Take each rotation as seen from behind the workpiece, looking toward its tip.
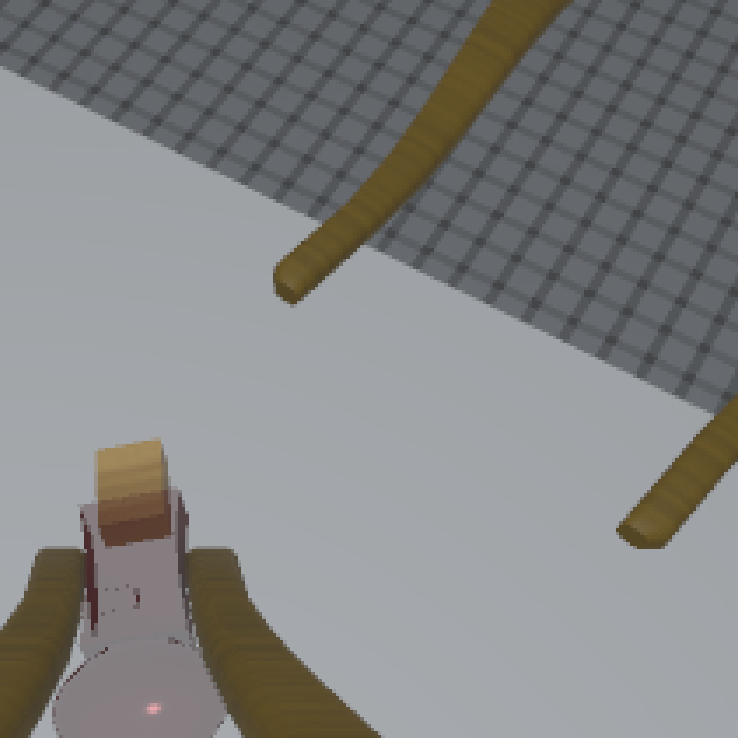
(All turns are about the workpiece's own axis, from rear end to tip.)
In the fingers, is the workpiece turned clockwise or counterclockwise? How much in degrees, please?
14 degrees counterclockwise

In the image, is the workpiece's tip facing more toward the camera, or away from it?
Away
